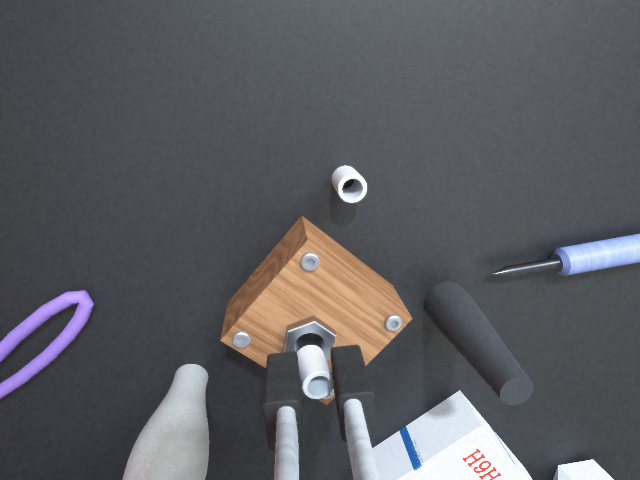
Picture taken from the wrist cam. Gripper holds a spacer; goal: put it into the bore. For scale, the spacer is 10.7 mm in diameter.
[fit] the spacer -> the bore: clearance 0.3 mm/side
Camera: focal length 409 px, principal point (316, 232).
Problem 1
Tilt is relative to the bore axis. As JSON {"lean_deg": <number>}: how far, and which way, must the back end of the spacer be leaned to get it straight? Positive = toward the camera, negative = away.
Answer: {"lean_deg": -3}
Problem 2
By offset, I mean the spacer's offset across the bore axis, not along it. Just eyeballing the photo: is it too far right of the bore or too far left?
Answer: It's too far left.
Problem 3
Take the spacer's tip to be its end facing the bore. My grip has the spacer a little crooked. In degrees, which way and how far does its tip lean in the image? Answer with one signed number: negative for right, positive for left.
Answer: 6°
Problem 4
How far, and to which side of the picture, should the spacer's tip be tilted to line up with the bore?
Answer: 6° to the right
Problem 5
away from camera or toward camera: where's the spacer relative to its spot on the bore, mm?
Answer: away from camera, 3 mm
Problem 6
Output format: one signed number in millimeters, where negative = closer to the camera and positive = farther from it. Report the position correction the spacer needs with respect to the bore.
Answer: -3
